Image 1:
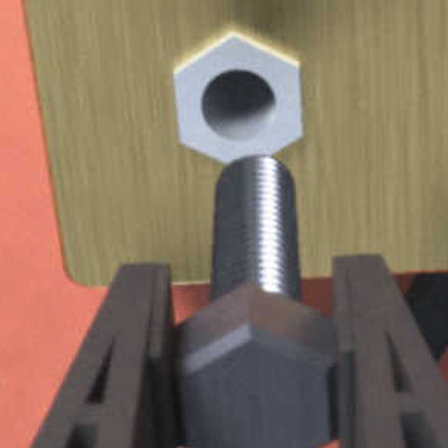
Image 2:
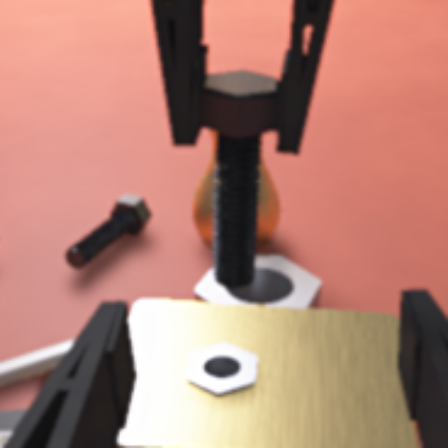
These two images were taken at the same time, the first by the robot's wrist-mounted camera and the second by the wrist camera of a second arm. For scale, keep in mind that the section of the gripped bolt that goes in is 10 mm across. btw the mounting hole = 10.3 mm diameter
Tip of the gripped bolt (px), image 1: [255, 189]
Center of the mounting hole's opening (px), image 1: [238, 105]
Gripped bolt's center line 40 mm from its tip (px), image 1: [255, 368]
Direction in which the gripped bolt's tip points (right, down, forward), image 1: [0.00, -0.56, 0.83]
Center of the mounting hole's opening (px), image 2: [221, 366]
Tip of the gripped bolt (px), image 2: [233, 278]
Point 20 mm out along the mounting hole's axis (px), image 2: [221, 299]
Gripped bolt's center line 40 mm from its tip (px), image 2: [240, 114]
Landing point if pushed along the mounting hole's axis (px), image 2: [232, 369]
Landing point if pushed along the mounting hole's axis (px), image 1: [259, 109]

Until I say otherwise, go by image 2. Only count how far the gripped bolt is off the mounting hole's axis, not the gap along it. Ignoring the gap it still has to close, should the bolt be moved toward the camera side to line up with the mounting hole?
No

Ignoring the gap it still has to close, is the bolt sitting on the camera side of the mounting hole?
Yes

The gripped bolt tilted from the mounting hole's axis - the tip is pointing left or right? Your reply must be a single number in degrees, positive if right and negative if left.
-1

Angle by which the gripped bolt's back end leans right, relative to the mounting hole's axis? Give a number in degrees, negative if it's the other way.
1

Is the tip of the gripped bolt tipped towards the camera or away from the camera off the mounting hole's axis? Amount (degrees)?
Away, 1 degree

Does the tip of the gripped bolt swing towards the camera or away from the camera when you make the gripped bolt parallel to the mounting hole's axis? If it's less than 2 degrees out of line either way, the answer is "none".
none
